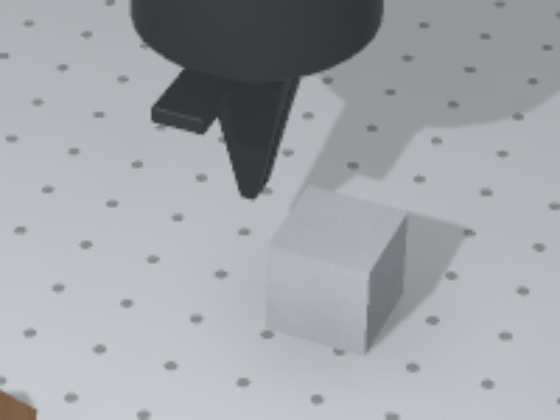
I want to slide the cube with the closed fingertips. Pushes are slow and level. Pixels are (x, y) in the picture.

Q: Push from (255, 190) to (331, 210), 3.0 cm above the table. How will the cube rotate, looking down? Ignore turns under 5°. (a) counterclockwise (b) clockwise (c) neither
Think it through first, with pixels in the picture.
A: In the picture, it goes mostly right.
The center of mass is at (336, 270). Projected to the push's height, it's at (337, 245).
The push's line passes above the center of mass.
Pushing right, above the center of mass, turns it clockwise.
Answer: b
